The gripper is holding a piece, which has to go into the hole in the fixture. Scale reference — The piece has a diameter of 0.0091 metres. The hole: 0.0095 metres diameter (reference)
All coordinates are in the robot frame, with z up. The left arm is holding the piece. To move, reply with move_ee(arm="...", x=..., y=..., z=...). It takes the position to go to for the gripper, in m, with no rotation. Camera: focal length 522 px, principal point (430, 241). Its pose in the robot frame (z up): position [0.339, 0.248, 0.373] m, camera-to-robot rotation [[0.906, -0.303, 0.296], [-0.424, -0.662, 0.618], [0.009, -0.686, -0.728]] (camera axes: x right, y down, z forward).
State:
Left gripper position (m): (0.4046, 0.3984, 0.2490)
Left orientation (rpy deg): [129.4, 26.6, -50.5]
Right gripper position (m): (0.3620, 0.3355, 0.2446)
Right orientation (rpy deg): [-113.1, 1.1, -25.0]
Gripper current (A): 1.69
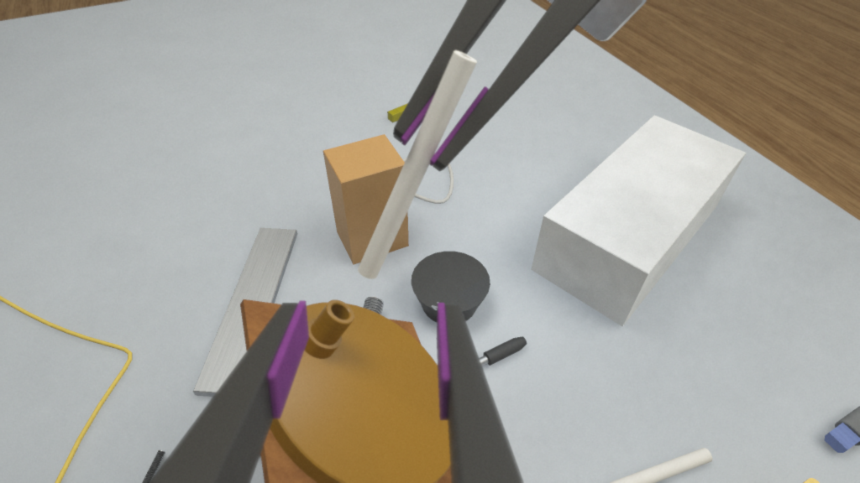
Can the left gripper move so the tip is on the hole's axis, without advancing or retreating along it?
move_ee(arm="left", x=0.4059, y=0.3989, z=0.2481)
